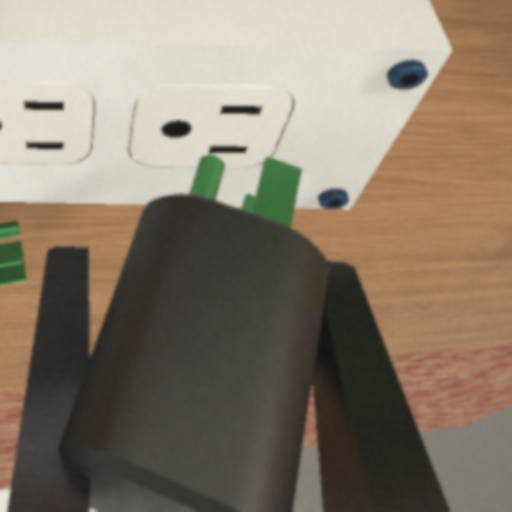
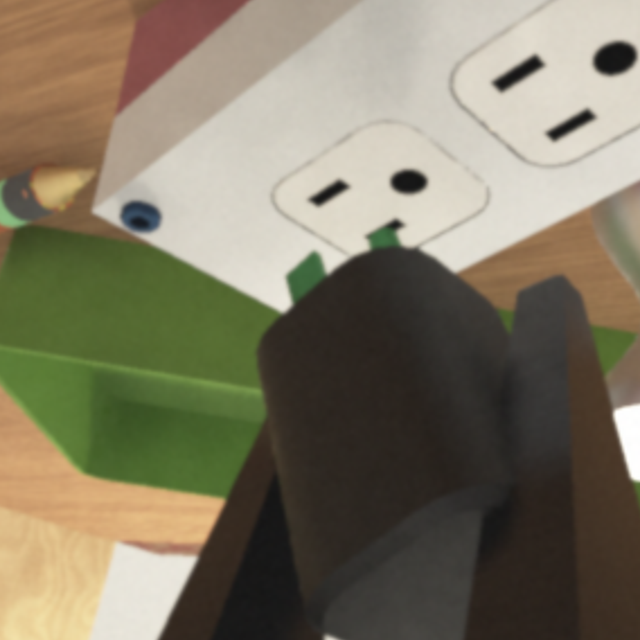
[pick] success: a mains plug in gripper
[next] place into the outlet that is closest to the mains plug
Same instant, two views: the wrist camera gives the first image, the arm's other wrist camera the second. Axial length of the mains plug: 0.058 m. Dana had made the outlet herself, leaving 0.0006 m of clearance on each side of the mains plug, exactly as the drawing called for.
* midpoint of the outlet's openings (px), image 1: (207, 129)
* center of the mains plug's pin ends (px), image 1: (244, 172)
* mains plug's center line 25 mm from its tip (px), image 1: (212, 295)
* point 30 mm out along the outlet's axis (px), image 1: (228, 278)
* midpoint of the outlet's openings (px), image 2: (381, 198)
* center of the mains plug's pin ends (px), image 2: (354, 262)
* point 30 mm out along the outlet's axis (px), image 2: (378, 366)
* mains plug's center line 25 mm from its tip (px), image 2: (394, 378)
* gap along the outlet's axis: 9.5 mm
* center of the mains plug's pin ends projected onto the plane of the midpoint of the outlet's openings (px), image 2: (356, 214)
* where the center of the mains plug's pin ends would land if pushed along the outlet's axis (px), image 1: (236, 130)

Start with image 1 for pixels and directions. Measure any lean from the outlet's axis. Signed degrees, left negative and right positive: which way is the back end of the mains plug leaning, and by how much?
-19°

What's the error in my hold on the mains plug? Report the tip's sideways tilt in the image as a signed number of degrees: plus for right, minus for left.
19°

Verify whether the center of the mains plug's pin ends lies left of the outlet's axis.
no

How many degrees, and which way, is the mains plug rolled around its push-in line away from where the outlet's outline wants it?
3° clockwise.

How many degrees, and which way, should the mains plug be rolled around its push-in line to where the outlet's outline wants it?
3° counterclockwise.

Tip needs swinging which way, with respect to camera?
Toward the camera.

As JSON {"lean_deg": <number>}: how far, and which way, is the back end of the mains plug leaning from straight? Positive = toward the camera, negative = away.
{"lean_deg": 6}

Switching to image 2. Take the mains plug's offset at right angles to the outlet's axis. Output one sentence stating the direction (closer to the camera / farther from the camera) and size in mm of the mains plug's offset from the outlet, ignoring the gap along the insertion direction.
The mains plug is 4.1 mm farther from the camera.

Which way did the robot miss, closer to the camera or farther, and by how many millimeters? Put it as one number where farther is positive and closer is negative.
+4.1 mm
